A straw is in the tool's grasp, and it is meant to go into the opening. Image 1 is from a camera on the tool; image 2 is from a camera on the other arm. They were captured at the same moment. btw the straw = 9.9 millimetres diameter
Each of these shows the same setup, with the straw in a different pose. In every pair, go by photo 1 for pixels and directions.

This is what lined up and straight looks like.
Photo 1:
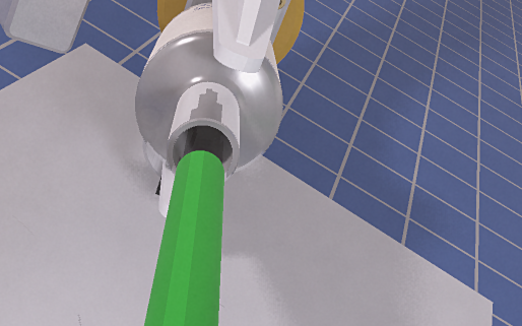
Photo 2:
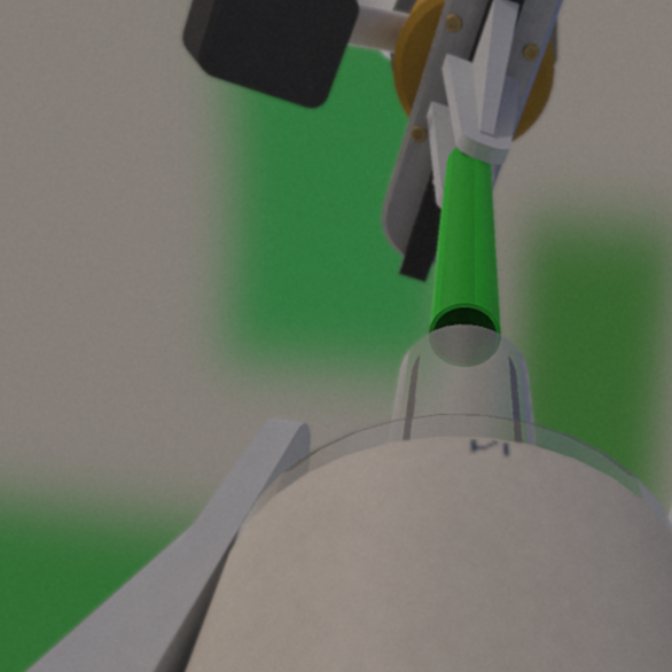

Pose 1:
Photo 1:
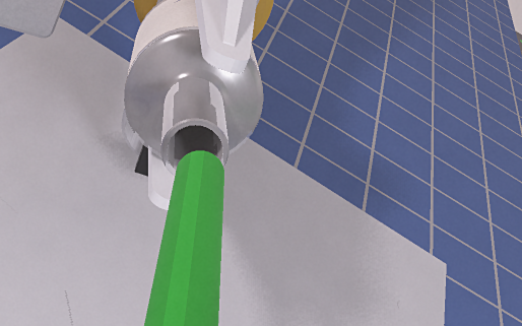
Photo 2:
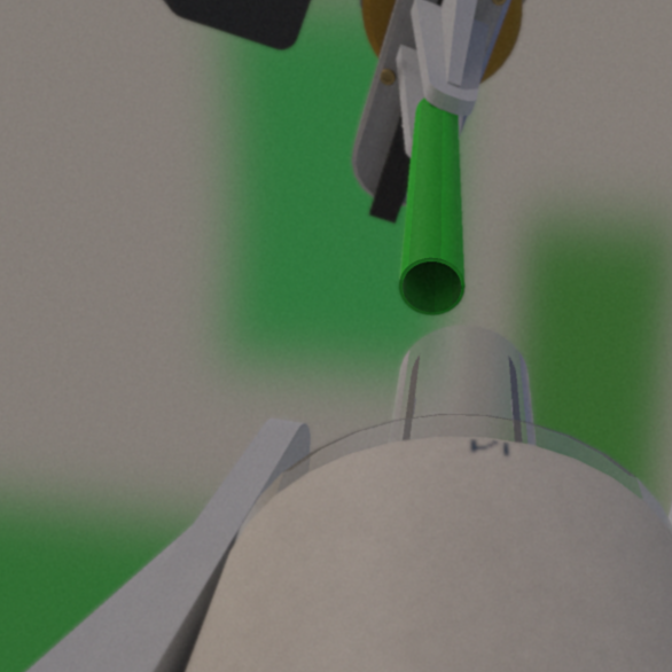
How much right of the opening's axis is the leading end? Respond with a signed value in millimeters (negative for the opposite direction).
1

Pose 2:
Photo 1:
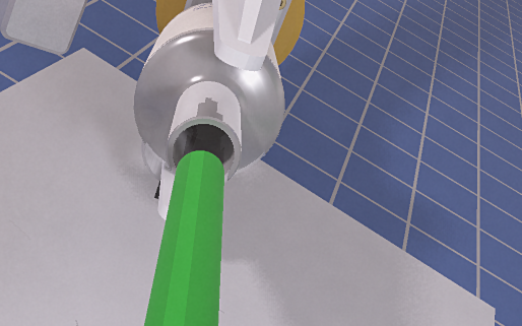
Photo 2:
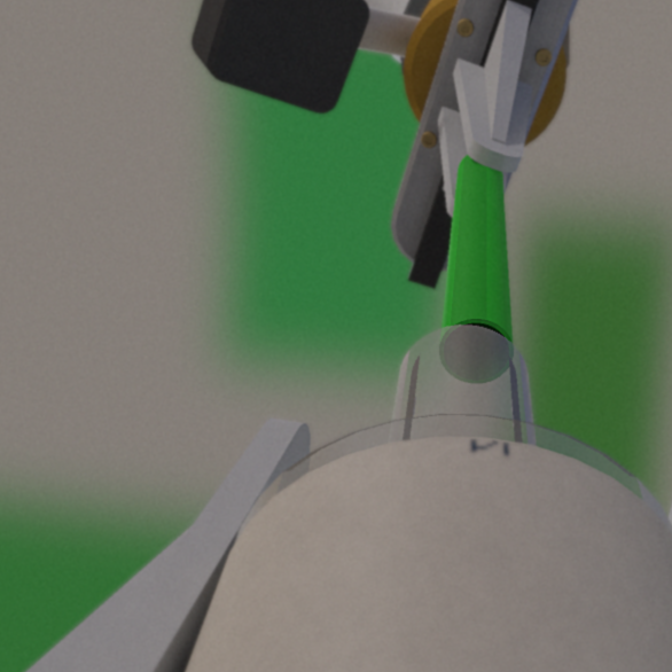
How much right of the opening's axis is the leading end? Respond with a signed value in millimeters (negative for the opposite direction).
0

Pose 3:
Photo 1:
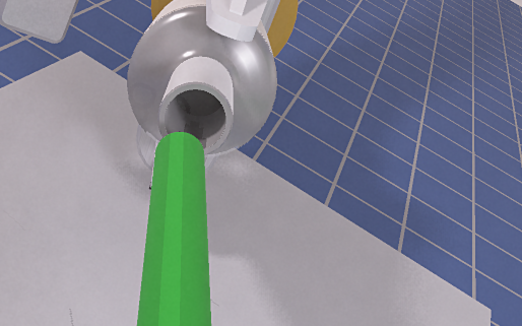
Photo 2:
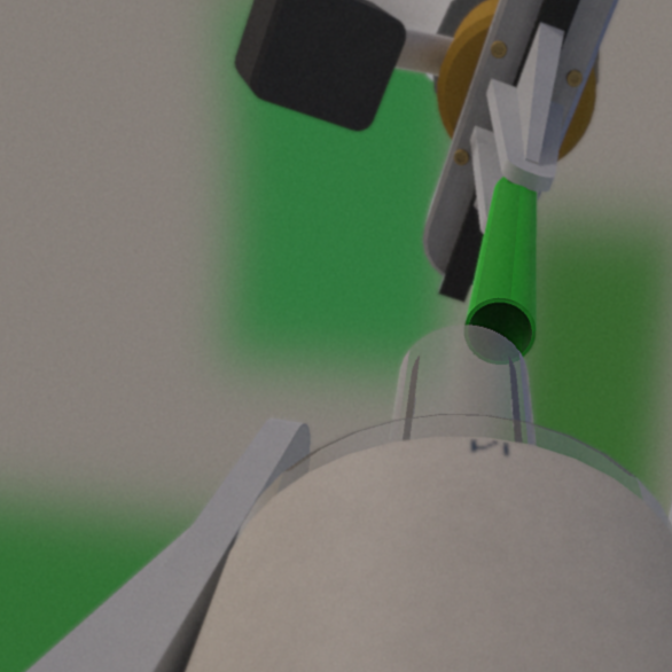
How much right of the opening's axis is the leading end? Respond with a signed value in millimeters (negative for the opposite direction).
-2

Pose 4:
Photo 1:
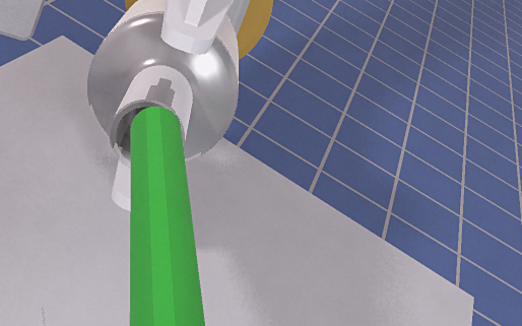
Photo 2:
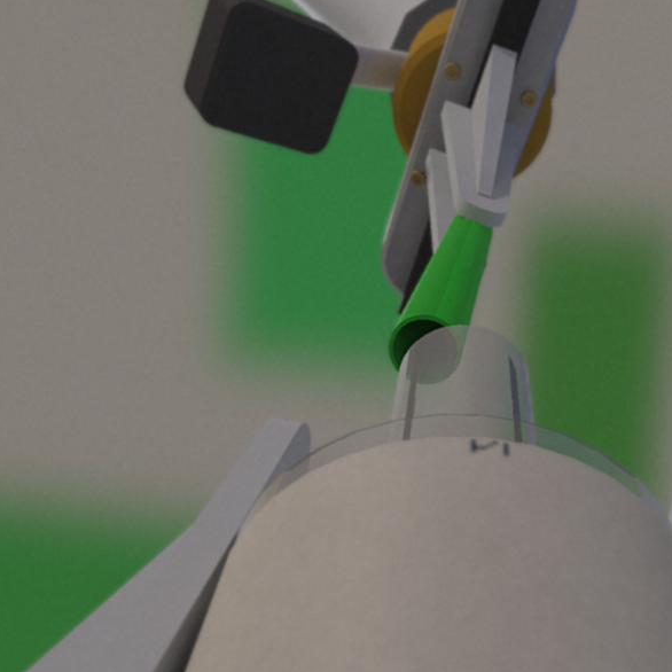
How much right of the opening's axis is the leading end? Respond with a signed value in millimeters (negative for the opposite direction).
1

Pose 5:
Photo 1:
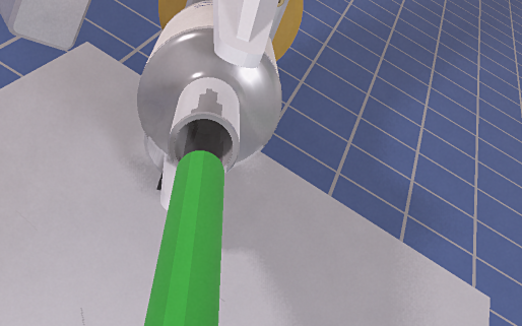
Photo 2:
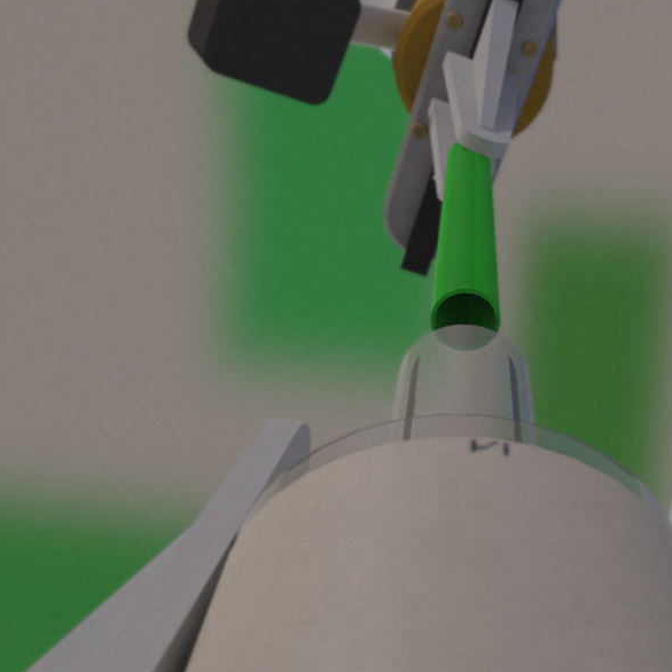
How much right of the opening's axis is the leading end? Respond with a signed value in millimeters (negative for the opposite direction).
0
